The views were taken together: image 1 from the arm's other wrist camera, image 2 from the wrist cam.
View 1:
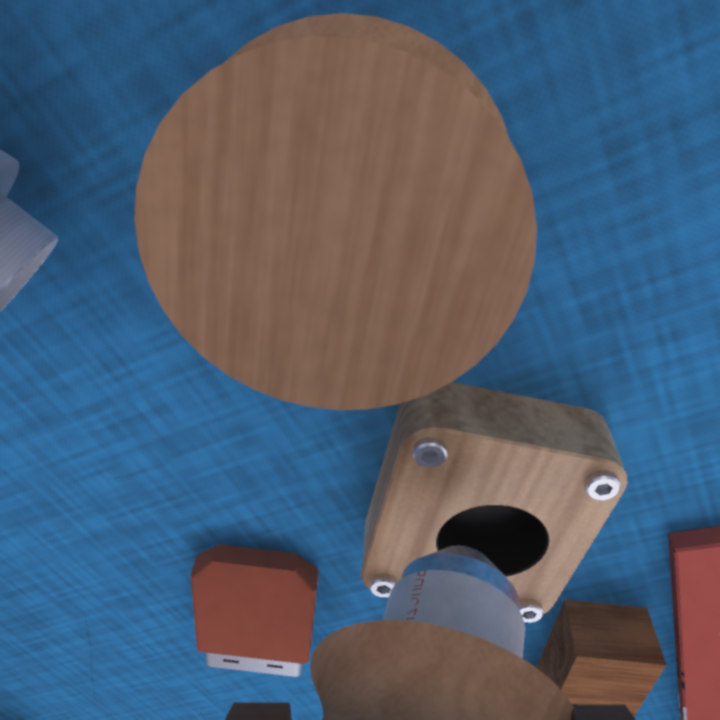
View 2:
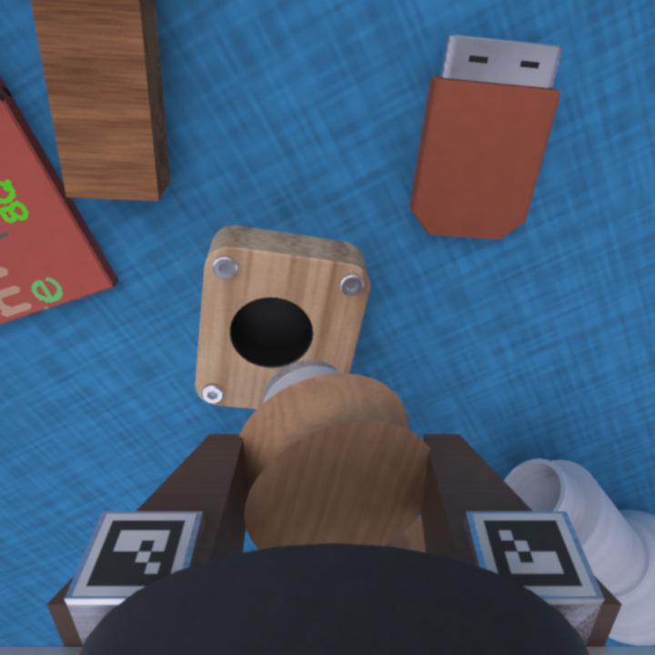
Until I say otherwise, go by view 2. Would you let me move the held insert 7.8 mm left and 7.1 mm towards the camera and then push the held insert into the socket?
No. Swing the held insert's rear end 12° left, pivoting on its leading end. Then make that move, and push it straight in.
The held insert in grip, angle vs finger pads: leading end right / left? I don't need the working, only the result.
Left
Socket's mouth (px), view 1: [492, 543]
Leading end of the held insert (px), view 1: [464, 564]
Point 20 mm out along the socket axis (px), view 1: [503, 631]
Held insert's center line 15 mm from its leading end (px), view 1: [451, 634]
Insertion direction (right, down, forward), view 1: [0.06, -0.56, 0.82]
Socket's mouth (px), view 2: [271, 333]
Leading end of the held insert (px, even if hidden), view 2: [298, 379]
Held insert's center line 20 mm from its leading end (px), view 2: [316, 426]
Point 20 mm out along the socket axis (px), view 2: [269, 375]
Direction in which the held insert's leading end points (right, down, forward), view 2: [-0.27, -0.50, 0.82]
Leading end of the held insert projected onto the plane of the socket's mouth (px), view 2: [298, 355]
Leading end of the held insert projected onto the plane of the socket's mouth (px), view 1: [460, 516]
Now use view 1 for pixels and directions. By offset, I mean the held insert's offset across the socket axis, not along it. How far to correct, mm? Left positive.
-5.9 mm
